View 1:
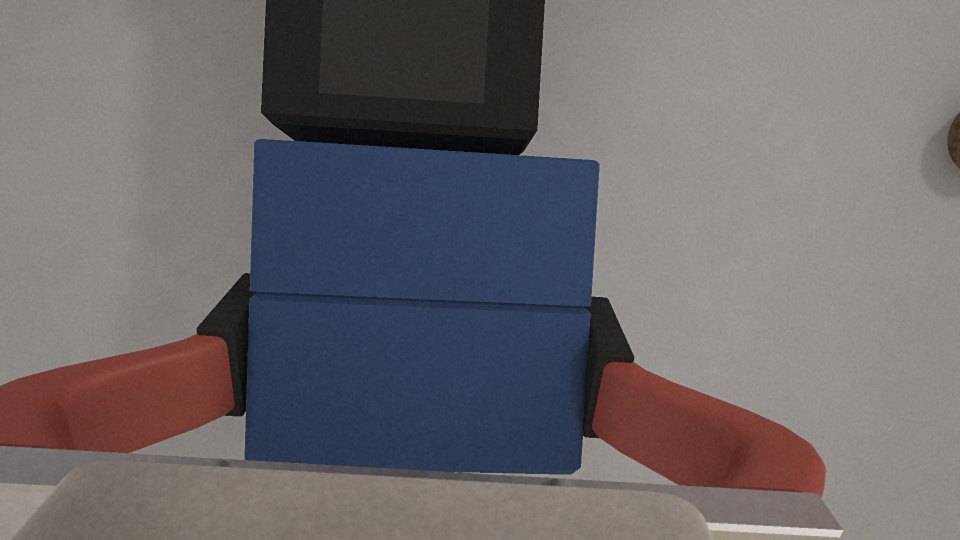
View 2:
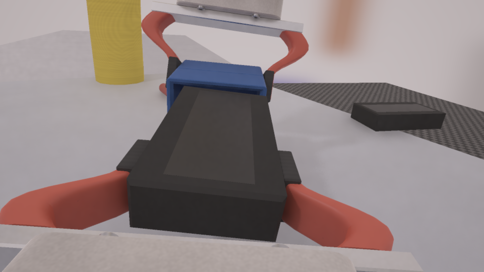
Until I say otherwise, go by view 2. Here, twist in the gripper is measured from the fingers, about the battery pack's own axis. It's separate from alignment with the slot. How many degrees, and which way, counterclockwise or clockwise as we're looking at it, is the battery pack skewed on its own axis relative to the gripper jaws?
2.3 degrees clockwise
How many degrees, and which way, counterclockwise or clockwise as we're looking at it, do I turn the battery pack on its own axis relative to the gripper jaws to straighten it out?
2.3 degrees counterclockwise
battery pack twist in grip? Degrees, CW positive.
+2.3°
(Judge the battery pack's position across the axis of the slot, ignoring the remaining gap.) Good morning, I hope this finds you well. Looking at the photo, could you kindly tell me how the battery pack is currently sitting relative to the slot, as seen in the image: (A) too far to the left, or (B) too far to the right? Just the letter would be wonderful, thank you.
B
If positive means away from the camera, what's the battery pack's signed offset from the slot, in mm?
-2.8 mm
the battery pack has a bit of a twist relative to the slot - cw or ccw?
cw
